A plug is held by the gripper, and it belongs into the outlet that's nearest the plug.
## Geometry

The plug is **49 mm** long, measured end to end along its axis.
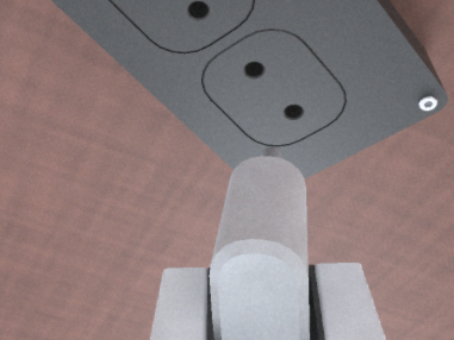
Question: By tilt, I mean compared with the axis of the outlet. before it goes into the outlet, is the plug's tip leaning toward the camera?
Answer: no
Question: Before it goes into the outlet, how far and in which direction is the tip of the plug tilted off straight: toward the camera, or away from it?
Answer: 20° away from the camera
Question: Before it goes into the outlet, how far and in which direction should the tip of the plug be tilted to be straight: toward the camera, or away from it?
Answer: 20° toward the camera
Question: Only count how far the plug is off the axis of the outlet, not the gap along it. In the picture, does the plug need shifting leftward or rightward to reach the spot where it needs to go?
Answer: It needs shifting rightward.
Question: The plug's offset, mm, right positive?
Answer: -3.1 mm
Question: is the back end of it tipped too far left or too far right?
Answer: left
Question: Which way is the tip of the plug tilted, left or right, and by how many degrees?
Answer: Right, 5 degrees
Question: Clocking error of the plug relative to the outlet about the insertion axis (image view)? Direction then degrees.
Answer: CW 34 deg
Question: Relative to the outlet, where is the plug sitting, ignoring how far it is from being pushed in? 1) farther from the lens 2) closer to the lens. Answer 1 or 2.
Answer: 2
